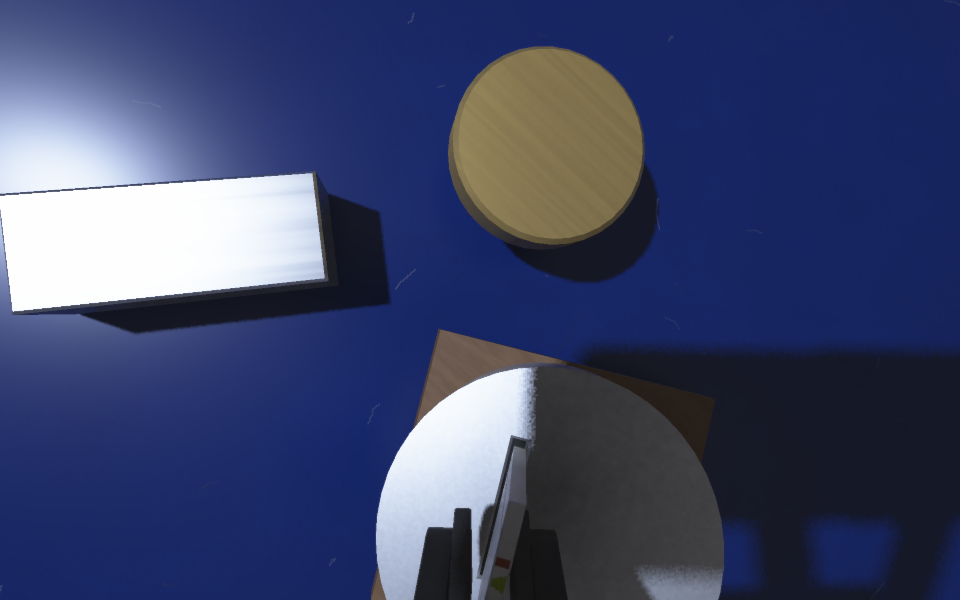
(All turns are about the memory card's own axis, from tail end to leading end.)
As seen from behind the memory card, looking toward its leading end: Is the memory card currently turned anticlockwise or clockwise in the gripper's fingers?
clockwise
